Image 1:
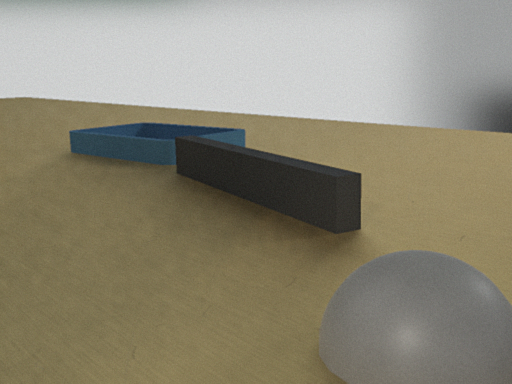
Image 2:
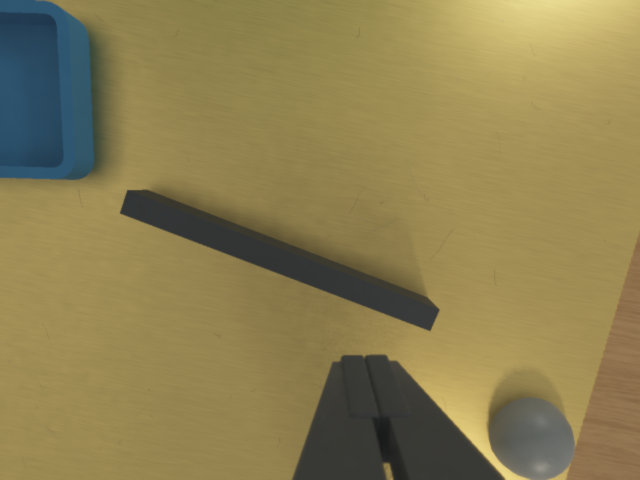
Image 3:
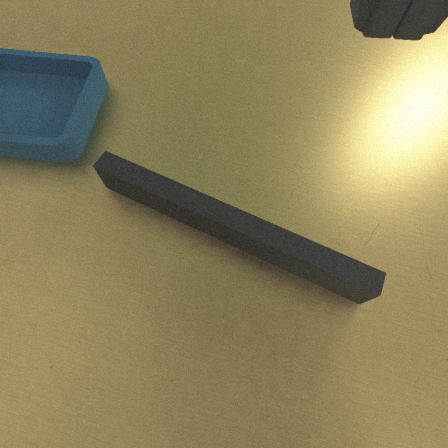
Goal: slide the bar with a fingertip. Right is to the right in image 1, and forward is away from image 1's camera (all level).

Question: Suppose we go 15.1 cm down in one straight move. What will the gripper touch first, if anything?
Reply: The bar
